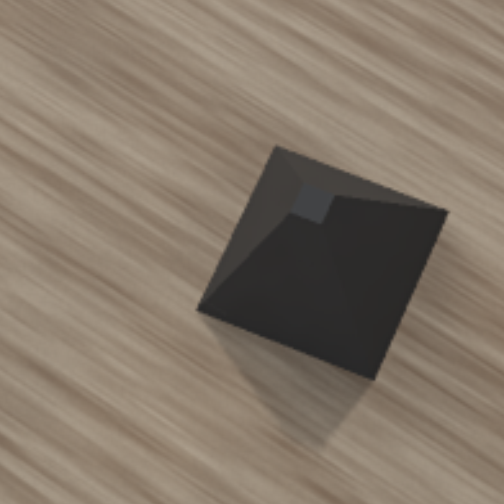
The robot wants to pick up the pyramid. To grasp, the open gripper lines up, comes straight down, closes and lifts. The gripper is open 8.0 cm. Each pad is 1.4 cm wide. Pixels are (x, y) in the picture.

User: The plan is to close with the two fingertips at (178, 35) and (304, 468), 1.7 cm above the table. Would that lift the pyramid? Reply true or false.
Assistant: false
